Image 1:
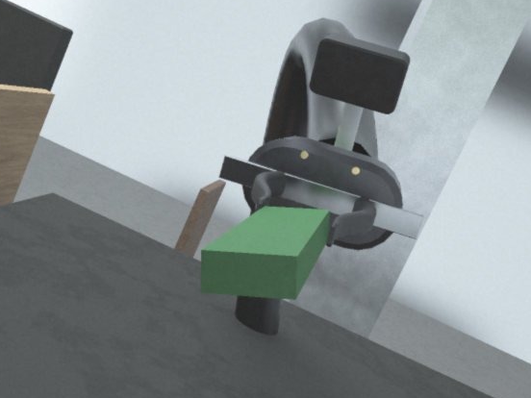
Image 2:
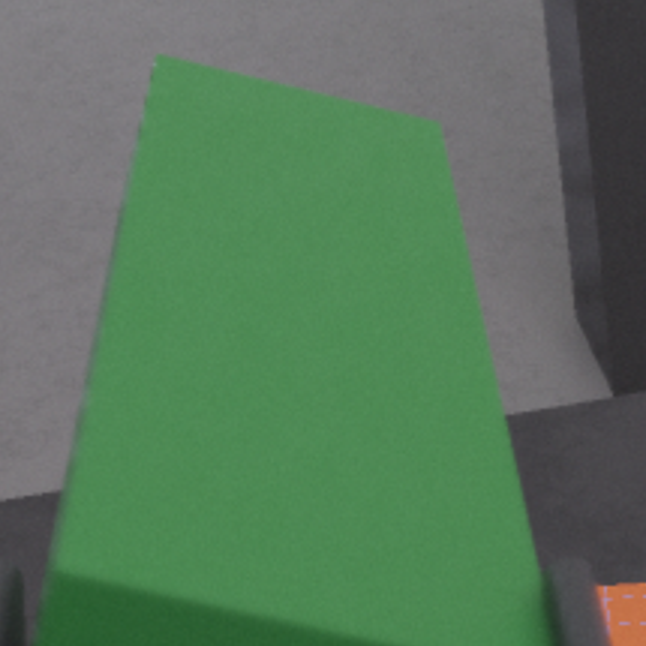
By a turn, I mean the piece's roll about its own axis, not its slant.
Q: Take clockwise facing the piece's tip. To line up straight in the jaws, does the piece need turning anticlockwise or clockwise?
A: clockwise
